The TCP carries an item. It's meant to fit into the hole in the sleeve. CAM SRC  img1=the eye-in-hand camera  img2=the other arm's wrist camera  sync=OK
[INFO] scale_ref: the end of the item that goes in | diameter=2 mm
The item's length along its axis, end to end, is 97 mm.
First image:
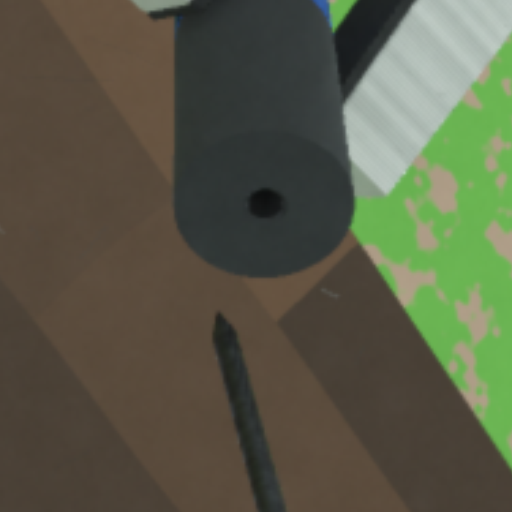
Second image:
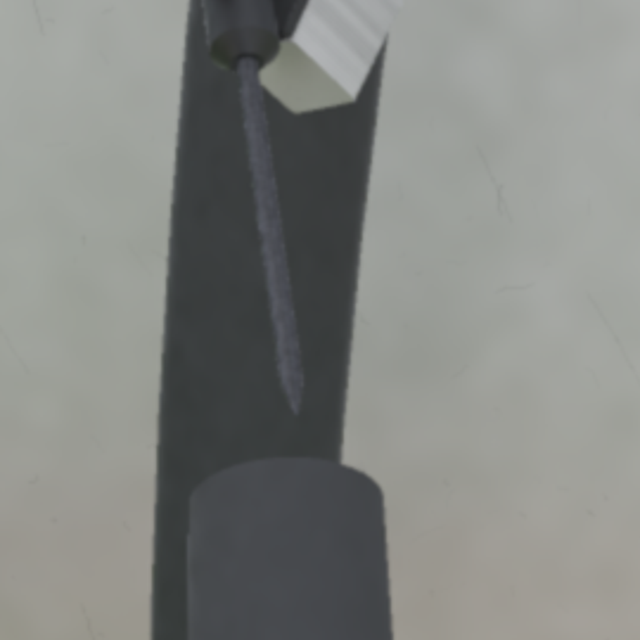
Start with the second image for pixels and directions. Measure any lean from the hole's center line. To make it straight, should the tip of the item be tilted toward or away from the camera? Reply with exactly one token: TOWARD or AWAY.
TOWARD
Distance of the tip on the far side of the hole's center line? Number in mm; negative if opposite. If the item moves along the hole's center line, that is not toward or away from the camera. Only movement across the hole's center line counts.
+4.7
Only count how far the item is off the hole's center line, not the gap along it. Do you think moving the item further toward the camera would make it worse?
No
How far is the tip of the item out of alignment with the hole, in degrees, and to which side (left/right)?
5 degrees, right
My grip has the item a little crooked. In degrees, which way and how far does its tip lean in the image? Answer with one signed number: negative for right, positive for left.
-5°
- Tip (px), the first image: (218, 313)
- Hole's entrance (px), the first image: (265, 206)
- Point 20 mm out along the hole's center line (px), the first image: (274, 361)
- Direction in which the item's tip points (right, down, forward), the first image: [-0.30, -0.60, 0.75]
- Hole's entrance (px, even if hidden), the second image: (287, 504)
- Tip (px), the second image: (296, 415)
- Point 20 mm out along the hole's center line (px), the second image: (280, 292)
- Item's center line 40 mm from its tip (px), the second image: (242, 29)
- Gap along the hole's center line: 10.8 mm
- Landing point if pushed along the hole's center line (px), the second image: (300, 531)
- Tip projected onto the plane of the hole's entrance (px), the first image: (216, 233)
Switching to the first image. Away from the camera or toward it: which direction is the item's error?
Away from the camera.
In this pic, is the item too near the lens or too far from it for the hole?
Too far
